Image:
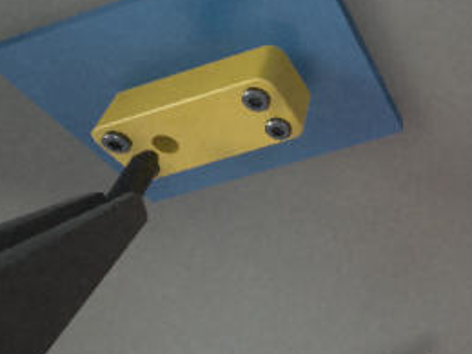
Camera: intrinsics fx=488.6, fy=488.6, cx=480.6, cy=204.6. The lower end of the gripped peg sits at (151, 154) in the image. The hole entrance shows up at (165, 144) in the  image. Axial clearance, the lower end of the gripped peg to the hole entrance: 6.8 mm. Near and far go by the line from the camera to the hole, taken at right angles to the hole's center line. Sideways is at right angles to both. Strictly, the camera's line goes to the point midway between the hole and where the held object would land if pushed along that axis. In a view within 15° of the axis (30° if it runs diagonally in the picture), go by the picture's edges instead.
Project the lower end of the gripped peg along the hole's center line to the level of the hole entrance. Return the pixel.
(160, 136)
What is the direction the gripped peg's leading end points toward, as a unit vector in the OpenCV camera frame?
[-0.07, -0.71, 0.70]
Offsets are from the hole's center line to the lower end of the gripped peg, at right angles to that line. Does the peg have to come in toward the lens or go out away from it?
out
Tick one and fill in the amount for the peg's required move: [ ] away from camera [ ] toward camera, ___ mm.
Away from camera, 2.1 mm
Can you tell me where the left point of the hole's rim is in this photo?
(152, 139)
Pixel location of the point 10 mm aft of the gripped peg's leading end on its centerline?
(133, 182)
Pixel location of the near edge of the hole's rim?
(169, 137)
